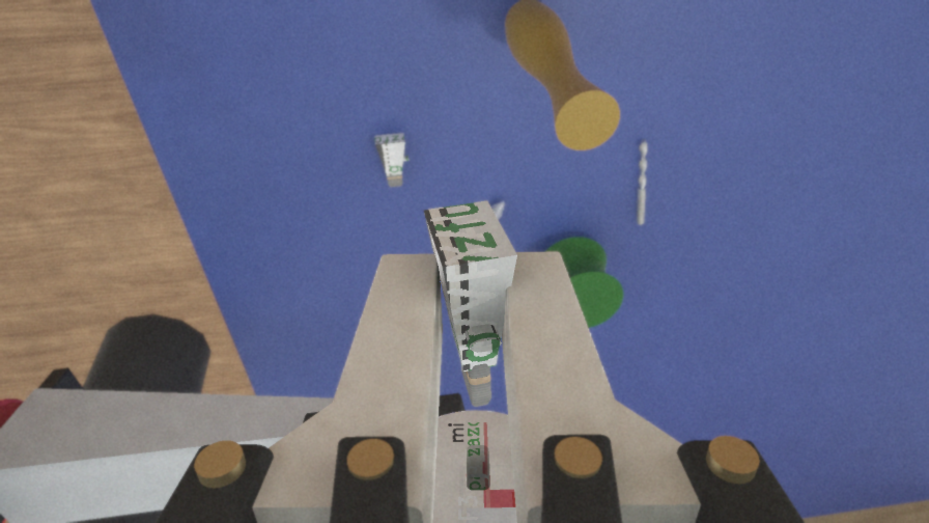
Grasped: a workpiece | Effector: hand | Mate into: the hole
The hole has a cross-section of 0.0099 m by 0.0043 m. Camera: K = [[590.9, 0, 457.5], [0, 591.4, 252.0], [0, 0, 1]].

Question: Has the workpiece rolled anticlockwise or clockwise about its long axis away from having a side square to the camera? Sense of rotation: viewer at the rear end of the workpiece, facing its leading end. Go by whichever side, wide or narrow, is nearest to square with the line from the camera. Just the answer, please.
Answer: anticlockwise
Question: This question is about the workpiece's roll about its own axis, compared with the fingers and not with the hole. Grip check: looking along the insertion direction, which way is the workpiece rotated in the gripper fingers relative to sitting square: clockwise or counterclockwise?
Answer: Counterclockwise
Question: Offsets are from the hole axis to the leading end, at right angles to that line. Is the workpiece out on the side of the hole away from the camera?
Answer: Yes
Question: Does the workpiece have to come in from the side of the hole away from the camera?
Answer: Yes
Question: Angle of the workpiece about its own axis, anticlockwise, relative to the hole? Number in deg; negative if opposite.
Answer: 12
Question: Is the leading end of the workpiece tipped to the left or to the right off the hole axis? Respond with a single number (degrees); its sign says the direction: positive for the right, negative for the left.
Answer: 1
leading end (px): (476, 390)
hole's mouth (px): (478, 466)
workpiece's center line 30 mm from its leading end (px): (468, 252)
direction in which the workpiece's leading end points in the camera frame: [0.06, 0.85, 0.53]
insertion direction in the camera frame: [0.03, 0.85, 0.53]
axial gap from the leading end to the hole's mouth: 11.8 mm
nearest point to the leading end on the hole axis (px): (476, 421)
